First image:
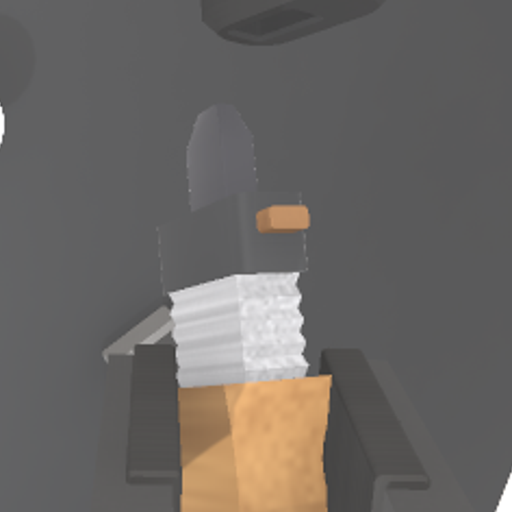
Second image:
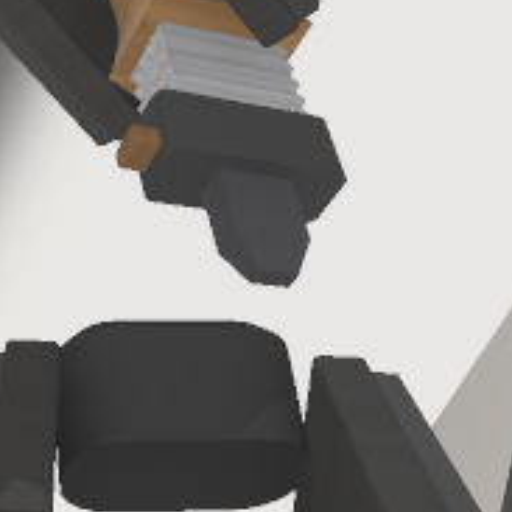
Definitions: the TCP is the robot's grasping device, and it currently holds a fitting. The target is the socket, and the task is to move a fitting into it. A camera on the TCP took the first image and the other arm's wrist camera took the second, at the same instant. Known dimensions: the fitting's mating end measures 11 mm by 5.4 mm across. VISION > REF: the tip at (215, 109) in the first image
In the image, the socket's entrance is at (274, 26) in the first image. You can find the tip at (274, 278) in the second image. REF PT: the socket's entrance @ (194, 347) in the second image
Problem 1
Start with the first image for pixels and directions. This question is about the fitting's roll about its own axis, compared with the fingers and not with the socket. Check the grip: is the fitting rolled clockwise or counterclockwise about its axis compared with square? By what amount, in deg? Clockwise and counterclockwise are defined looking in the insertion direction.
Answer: Clockwise, 24.6°
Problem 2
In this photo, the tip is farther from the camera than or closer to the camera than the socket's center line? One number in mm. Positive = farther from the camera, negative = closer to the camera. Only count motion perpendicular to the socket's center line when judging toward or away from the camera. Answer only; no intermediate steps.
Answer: 7.2
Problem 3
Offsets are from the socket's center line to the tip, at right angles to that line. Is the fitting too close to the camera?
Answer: No.
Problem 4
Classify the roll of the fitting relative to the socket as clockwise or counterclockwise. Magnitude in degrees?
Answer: Counterclockwise, 14.6°
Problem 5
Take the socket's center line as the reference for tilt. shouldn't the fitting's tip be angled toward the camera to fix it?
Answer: yes
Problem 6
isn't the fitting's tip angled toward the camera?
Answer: no
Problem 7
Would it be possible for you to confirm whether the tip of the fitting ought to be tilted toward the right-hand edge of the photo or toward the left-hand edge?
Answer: It ought to be tilted toward the right-hand edge.
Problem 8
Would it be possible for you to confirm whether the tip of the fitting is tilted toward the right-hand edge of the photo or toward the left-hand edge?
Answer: It is tilted toward the left-hand edge.
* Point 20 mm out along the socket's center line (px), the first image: (279, 169)
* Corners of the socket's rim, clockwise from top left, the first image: (230, 33), (291, 10), (320, 19), (259, 40)
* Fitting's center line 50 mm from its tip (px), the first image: (245, 450)
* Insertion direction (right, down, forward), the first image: [-0.03, -1.00, 0.03]
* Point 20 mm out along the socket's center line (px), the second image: (173, 218)
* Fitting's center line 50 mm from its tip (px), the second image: (193, 12)
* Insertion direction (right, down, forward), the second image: [0.08, 0.81, -0.58]
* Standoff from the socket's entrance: 9.6 mm
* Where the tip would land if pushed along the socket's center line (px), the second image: (288, 342)
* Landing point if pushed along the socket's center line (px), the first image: (213, 45)
